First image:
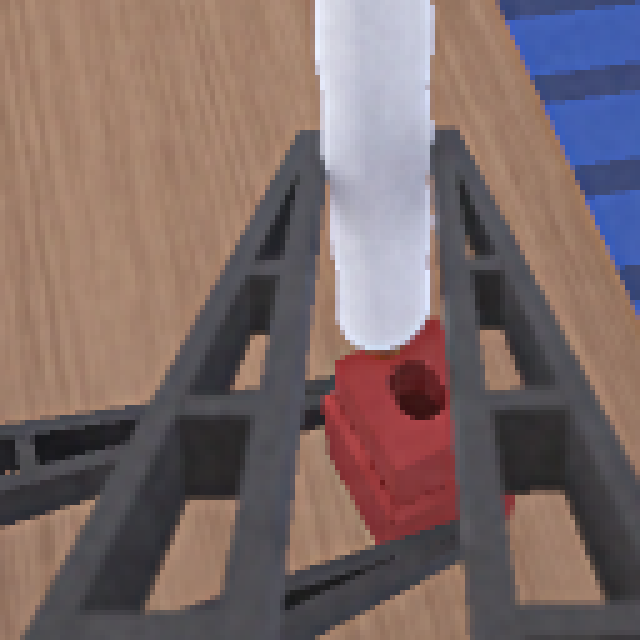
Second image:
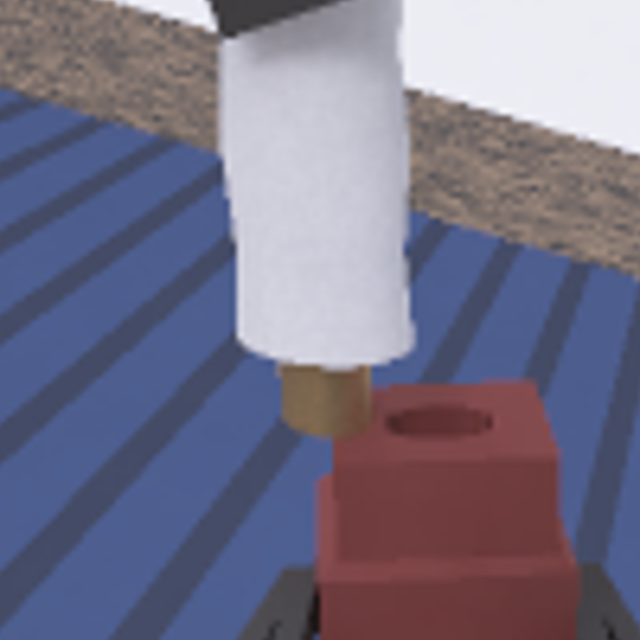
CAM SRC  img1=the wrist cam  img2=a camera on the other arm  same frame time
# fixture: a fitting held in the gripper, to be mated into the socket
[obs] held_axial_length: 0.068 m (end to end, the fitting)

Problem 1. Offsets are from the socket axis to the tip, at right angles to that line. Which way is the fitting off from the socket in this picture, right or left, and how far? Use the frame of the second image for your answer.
Left, 9 mm
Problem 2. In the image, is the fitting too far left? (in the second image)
Yes
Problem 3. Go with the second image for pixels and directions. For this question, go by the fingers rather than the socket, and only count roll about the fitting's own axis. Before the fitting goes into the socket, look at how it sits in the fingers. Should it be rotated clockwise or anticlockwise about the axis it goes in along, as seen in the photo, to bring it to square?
It should be rotated anticlockwise.
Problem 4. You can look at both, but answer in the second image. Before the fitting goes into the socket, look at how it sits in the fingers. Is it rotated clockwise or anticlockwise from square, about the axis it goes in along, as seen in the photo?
It's rotated clockwise from square.
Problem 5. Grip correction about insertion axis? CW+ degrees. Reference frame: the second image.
-15°
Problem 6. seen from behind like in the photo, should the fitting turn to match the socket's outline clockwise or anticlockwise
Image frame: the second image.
anticlockwise
